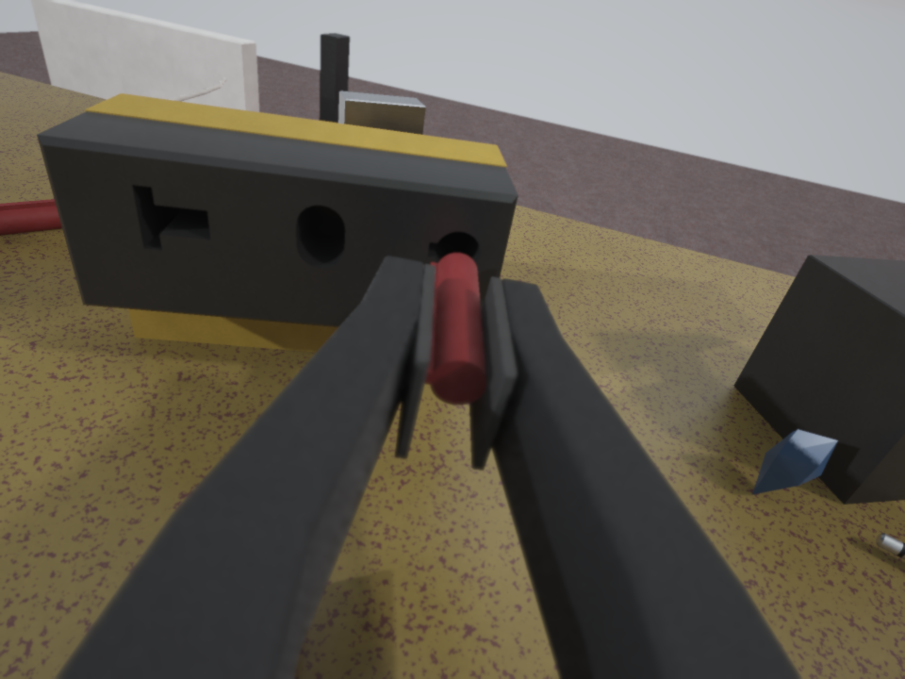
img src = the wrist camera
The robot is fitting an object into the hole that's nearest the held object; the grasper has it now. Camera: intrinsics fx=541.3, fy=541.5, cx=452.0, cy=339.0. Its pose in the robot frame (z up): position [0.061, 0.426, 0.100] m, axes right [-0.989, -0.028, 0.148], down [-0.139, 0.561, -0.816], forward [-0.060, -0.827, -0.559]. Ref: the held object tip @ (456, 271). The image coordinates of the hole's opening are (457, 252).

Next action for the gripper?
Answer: Swing the object's tail end 3° to the right, pivoting on its tip. Turn it 3° anticlockwise, as seen from its tail end. Shift the object 0.8 mm to the right and 2.3 mm nearer to the camera. Then slide it straight in.
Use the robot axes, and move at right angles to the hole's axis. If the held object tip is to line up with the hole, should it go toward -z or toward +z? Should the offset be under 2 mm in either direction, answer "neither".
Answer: +z
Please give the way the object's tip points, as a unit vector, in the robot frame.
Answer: [0.03, -1.00, -0.01]
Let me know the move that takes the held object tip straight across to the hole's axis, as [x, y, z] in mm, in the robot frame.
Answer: [-0.1, 0.0, 2.5]
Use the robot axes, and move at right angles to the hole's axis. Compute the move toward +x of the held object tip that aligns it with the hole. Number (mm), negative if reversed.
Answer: -0.1
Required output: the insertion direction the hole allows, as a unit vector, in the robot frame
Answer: [0.09, -1.00, 0.00]
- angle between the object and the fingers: 0°
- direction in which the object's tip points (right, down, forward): [0.00, -0.55, 0.83]
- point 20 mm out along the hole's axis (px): (464, 297)
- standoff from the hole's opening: 4.6 mm
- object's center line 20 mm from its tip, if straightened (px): (463, 320)
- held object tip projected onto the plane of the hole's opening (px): (455, 262)
